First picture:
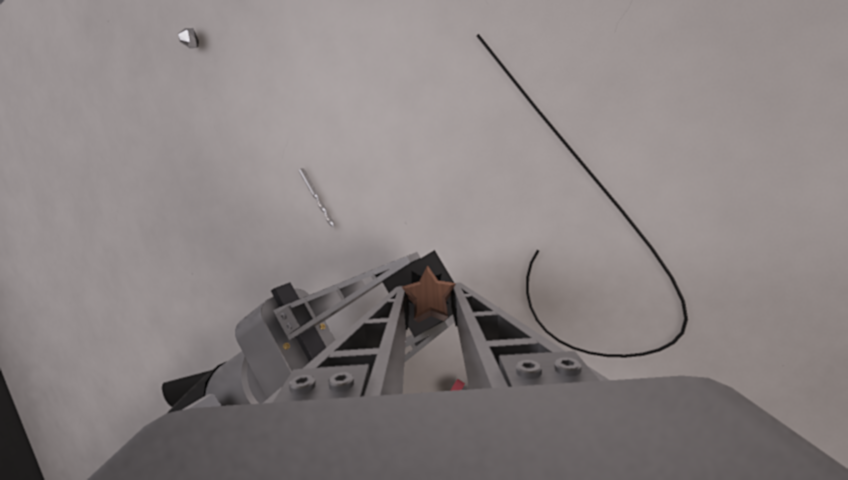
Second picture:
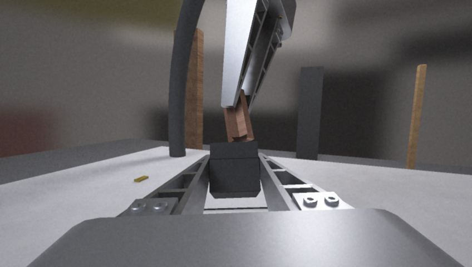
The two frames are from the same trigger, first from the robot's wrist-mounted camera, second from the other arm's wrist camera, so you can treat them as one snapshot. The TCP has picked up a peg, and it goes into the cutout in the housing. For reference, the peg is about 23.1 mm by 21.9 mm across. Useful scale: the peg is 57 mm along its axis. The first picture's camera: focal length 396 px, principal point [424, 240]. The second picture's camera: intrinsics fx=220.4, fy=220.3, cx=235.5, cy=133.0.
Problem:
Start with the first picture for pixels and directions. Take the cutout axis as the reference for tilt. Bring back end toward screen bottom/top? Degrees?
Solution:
Toward screen bottom, 7°
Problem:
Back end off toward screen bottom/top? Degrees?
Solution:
Toward screen top, 7°
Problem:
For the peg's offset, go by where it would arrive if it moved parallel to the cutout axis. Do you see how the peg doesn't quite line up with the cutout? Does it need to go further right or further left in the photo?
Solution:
It needs to go further left.
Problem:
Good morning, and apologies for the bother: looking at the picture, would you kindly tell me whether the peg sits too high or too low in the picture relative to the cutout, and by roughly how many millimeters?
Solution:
Too low, by 5.7 mm
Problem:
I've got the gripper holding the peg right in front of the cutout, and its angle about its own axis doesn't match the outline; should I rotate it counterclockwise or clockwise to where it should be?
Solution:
Rotate it 27° counterclockwise.
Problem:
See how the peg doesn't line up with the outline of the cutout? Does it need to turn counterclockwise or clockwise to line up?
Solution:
counterclockwise
